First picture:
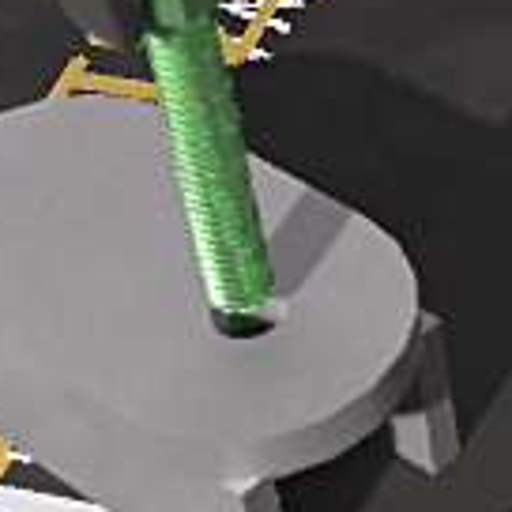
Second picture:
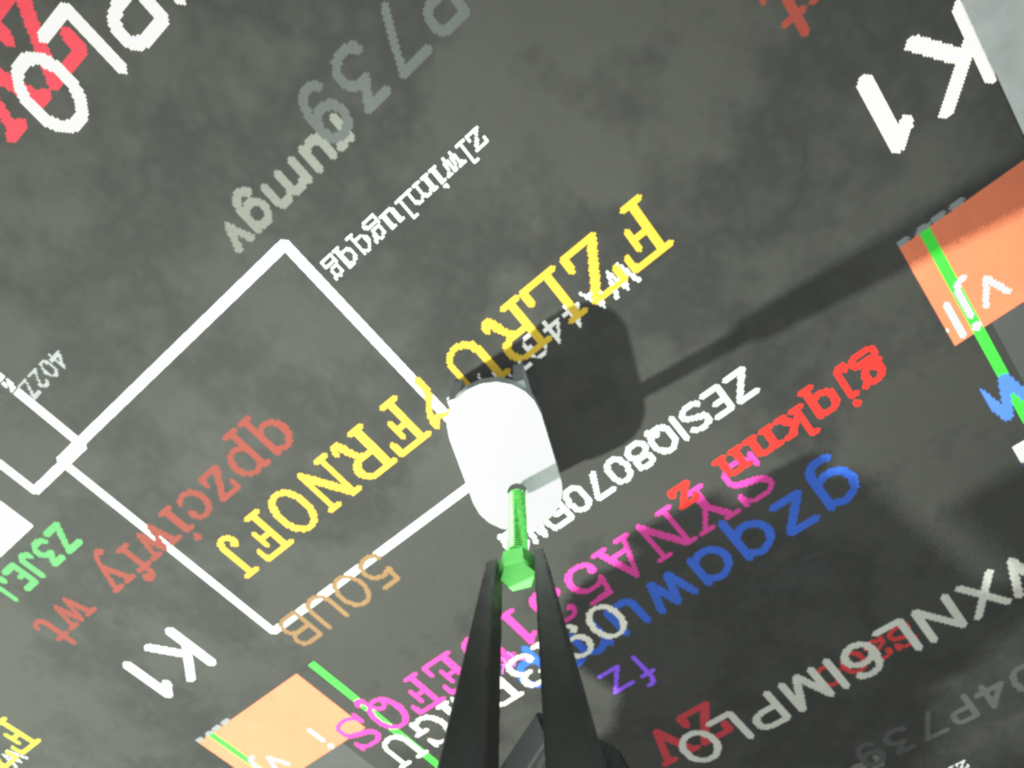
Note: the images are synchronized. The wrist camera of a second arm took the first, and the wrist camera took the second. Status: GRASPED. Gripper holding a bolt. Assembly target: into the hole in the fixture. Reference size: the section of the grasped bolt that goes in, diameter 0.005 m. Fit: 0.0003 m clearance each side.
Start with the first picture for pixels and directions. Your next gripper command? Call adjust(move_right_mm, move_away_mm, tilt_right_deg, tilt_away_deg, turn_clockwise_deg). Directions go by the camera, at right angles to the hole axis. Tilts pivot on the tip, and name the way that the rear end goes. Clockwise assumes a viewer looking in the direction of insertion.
adjust(0.0, 0.1, 0, 0, 0)
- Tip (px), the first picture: x=242, y=291
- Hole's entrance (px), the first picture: x=247, y=312
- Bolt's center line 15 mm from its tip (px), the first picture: x=206, y=138
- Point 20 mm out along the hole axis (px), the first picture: x=200, y=109
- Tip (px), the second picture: x=517, y=496
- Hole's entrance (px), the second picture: x=517, y=491
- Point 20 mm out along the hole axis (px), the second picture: x=517, y=535
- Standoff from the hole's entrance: 2.3 mm
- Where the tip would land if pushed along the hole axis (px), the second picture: x=516, y=492
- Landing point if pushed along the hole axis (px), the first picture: x=247, y=312
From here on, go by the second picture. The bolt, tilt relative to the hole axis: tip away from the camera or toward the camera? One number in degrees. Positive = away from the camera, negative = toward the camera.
0
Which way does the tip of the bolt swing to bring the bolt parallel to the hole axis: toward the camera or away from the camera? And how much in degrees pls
0 degrees
